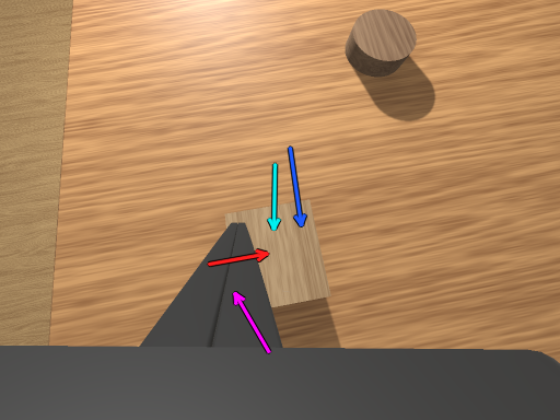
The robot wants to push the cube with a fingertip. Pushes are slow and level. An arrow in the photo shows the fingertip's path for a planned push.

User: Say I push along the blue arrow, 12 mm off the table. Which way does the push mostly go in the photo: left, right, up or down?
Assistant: down

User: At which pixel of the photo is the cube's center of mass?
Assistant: (273, 251)

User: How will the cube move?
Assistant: It slides, and turns clockwise by about 45° (seen from above).
